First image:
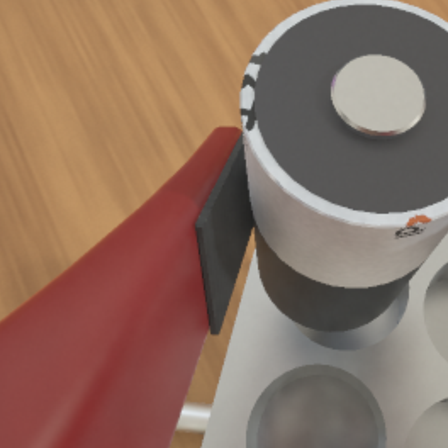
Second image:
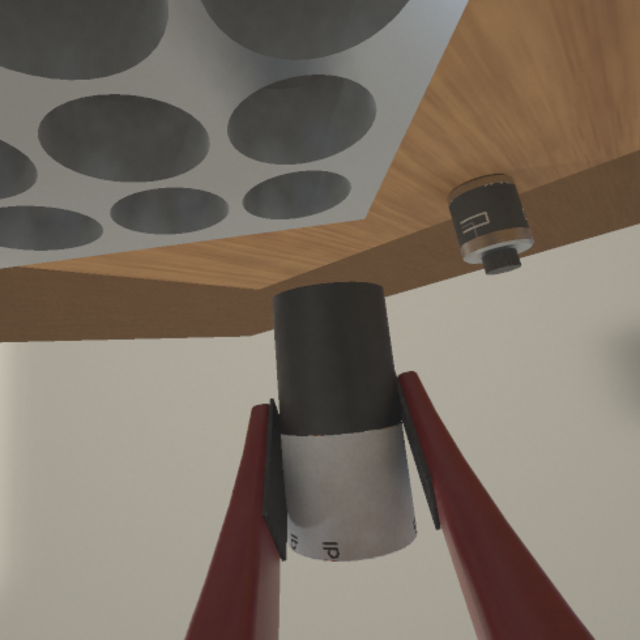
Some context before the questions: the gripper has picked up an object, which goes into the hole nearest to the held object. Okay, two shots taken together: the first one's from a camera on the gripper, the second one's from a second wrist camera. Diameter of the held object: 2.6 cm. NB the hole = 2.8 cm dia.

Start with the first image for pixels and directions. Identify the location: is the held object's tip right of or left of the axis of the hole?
left
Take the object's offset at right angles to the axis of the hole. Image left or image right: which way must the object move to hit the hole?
Image right
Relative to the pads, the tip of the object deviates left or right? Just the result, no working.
left
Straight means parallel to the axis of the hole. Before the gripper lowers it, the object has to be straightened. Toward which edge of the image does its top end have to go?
Left
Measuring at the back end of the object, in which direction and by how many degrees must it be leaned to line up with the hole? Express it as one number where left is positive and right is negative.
+5°
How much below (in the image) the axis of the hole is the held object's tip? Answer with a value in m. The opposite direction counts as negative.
+0.0020
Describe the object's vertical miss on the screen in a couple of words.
Too far down
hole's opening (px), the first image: (346, 285)
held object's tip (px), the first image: (332, 258)
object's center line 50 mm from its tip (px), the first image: (377, 99)
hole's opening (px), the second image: (297, 197)
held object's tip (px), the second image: (327, 293)
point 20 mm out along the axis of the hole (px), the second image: (310, 272)
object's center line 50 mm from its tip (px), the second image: (352, 536)
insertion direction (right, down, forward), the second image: [-0.17, -0.94, 0.28]
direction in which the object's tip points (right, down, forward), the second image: [-0.09, -0.96, 0.27]
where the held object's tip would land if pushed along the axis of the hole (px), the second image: (308, 191)
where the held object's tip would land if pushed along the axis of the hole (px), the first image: (331, 294)
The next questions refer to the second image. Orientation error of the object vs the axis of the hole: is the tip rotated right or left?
right
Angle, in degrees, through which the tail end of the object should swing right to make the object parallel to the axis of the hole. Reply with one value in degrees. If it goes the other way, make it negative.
+5
